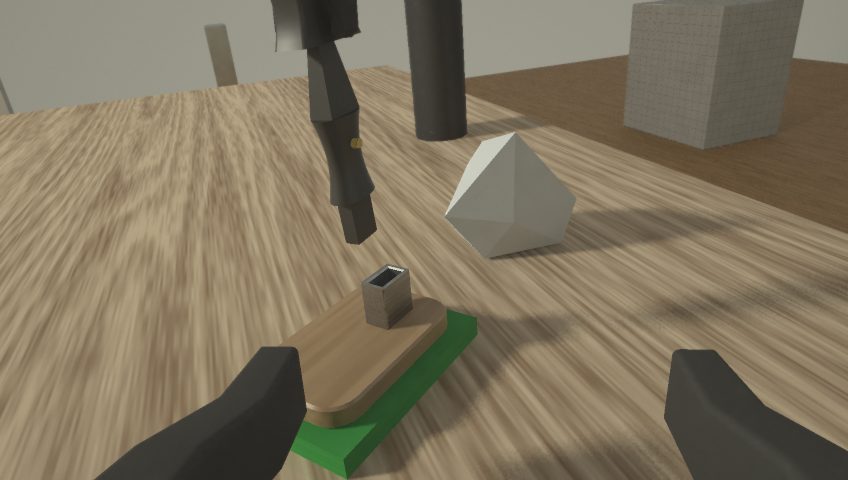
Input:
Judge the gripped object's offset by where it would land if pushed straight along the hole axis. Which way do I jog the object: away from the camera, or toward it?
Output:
away
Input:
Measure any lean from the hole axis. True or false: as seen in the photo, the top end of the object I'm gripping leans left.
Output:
True
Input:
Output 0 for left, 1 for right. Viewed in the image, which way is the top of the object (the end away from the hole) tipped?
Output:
0
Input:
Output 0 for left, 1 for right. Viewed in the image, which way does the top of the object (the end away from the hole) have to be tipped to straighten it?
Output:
1
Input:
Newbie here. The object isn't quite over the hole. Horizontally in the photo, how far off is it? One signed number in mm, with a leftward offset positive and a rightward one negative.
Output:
+6.1 mm
